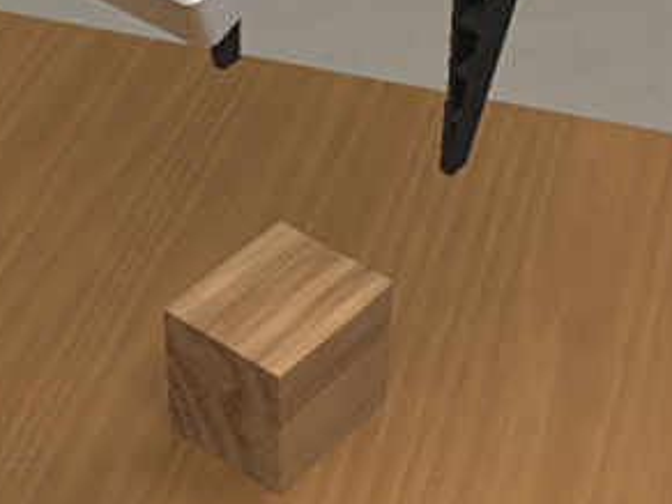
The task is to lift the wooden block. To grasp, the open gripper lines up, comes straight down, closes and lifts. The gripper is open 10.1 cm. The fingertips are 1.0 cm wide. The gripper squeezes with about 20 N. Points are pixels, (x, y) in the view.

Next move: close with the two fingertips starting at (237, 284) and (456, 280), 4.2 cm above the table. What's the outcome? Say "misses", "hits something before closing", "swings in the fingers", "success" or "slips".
slips
